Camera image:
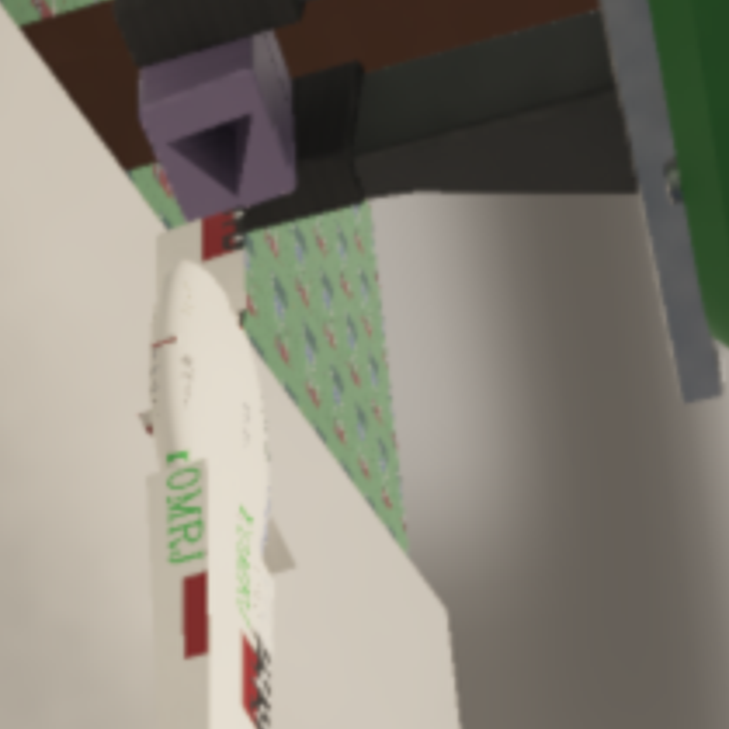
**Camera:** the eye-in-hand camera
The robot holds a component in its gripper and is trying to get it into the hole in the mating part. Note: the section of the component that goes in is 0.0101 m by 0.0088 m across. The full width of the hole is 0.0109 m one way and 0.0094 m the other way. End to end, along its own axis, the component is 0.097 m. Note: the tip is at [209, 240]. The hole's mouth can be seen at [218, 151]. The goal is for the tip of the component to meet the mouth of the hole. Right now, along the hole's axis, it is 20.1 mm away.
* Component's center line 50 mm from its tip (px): [212, 579]
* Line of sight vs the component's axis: 36°
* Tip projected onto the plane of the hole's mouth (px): [209, 138]

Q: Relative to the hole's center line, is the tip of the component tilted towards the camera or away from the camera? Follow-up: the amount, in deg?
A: Towards, 3°

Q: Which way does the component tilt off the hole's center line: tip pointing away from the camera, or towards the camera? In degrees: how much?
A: Towards, 3°

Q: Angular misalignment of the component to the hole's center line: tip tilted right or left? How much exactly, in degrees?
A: 0°

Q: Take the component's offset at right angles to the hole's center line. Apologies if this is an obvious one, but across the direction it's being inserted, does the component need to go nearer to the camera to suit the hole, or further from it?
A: further
